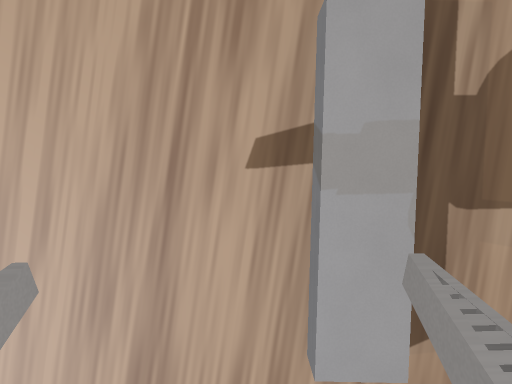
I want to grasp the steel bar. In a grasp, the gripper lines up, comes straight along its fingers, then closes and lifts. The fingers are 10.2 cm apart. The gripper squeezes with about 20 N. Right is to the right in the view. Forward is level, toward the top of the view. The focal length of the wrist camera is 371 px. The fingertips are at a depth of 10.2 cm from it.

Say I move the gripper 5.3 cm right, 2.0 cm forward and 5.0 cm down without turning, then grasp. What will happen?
It's held firmly, and lifts cleanly.

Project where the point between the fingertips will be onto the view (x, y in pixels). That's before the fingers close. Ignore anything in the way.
(360, 191)

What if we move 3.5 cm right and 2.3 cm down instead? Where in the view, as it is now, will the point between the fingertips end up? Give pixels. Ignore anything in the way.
(328, 254)

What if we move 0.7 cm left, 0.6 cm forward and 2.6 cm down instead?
(205, 235)

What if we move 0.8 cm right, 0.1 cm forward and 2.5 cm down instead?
(249, 251)
